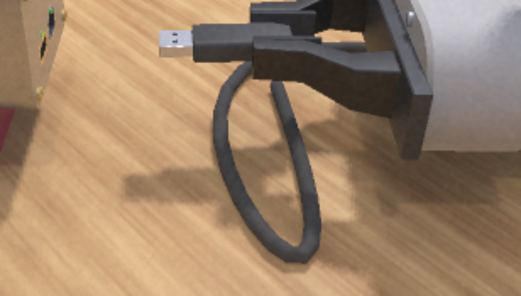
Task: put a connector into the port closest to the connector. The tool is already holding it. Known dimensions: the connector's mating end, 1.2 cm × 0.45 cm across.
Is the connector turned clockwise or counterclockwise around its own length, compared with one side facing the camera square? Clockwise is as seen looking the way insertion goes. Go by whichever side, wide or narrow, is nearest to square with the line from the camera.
Counterclockwise
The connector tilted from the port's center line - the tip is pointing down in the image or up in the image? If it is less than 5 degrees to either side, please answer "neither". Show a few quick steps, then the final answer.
Tip at [158, 43]
30 mm back along its center line: [242, 42]
If it were straight, that would be at [243, 44]
The difference has a component of 2.4 px up in the image
At about 2.86 px/mm, that's 2.4 / 2.86 = 0.8 mm
Its tail end leans asin(0.8 / 30) = 2° that way, so its tip points down in the image
Answer: neither
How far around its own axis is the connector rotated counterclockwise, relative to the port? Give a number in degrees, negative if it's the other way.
0
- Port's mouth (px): [43, 47]
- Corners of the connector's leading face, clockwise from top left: [158, 30], [158, 41], [159, 57], [158, 46]
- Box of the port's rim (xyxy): [39, 33, 47, 62]
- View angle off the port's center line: 79 degrees
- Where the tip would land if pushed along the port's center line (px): [44, 42]
